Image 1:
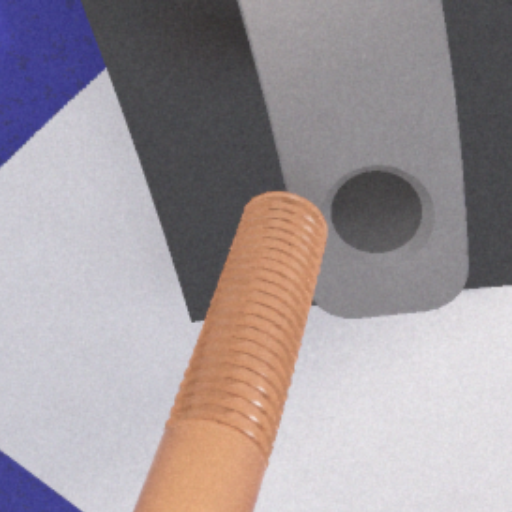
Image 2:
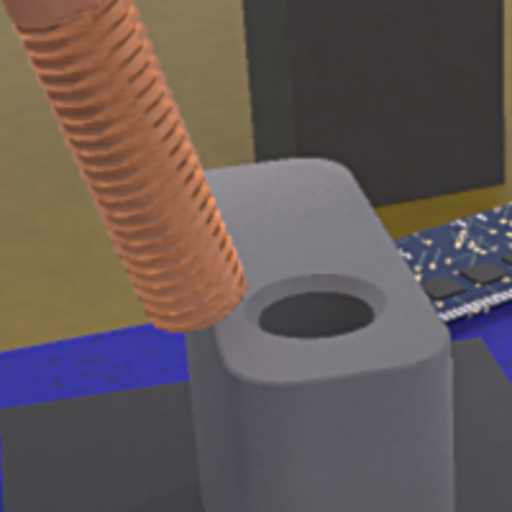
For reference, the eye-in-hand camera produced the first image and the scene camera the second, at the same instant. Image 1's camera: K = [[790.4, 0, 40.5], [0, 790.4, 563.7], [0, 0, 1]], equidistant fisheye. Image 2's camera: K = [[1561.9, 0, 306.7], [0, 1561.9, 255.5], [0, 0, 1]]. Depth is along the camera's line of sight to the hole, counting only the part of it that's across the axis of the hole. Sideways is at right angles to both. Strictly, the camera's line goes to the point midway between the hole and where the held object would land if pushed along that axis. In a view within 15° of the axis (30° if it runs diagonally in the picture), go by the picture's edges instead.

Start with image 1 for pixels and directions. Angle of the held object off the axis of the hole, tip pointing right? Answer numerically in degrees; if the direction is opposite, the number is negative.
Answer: 16

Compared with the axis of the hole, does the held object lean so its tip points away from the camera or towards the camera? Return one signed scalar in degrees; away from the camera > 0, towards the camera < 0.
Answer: -9

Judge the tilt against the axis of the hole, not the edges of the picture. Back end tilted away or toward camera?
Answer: away

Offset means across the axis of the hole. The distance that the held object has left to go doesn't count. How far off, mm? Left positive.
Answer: 16.8 mm
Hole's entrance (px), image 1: (378, 218)
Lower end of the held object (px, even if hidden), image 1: (285, 224)
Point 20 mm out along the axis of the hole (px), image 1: (395, 275)
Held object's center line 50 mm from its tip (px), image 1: (216, 444)
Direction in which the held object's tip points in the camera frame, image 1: [0.37, -0.86, 0.34]
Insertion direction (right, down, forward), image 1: [0.19, -0.79, 0.59]
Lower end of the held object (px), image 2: (198, 299)
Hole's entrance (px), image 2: (315, 305)
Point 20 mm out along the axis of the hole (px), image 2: (307, 179)
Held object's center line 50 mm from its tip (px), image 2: (70, 6)
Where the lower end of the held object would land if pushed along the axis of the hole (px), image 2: (199, 314)
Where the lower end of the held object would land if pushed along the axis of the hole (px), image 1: (285, 218)

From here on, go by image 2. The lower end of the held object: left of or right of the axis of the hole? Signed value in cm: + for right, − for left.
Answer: -1.71

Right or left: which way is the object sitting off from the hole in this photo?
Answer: left
